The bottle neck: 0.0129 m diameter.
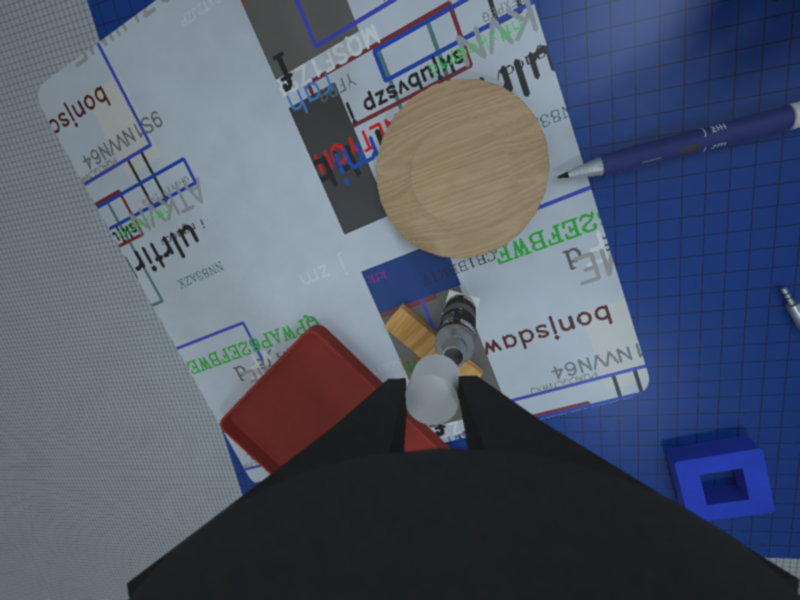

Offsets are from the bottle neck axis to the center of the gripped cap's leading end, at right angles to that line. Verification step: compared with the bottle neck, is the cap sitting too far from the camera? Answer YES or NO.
NO

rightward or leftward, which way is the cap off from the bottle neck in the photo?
leftward

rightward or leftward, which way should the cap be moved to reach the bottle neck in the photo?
rightward

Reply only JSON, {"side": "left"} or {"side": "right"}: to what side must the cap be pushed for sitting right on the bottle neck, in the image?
{"side": "right"}
